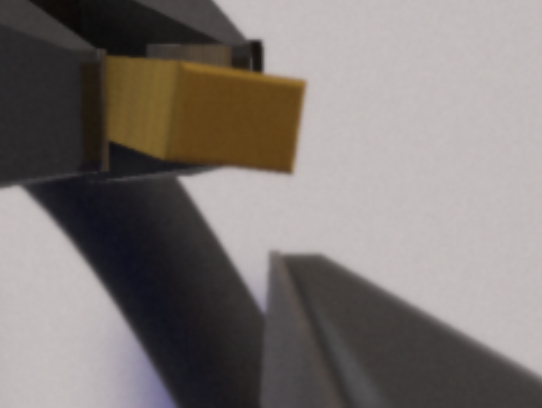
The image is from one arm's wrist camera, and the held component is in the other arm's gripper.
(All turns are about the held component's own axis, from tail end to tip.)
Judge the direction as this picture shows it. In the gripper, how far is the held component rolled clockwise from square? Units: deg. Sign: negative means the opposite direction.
+10

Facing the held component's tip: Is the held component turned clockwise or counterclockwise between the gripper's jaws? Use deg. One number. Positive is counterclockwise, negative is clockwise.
-10

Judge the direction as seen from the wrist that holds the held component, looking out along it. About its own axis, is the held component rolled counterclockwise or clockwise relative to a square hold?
Counterclockwise

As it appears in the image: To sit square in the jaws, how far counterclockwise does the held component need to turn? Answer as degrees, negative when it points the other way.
+10
